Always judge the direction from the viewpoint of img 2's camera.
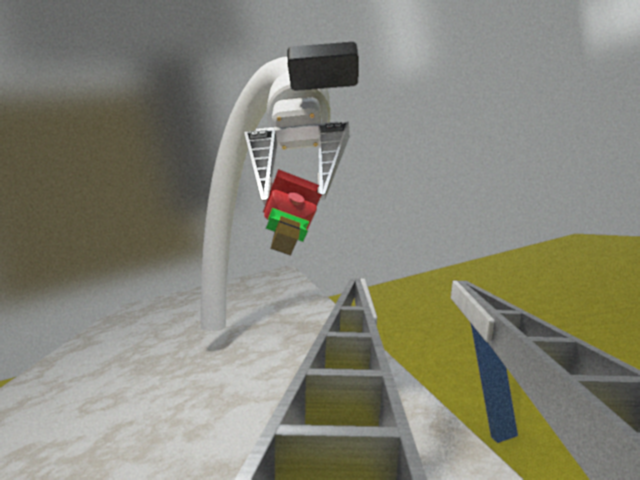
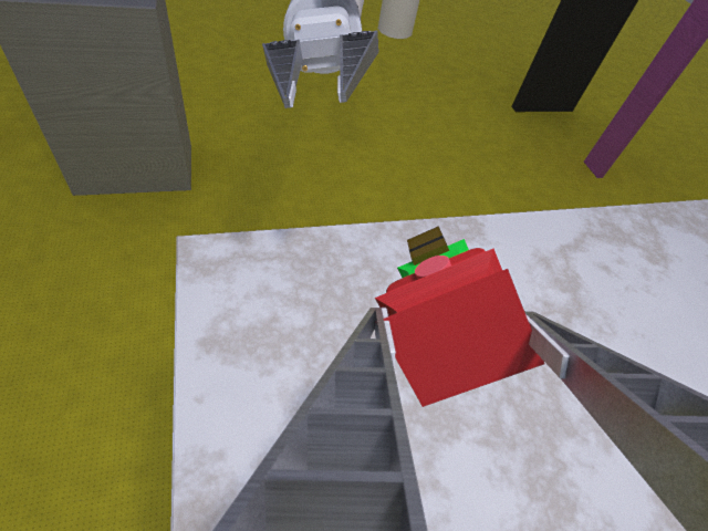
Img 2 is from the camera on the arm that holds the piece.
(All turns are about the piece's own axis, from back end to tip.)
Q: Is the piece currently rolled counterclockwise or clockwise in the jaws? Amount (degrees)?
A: 28.0 degrees counterclockwise
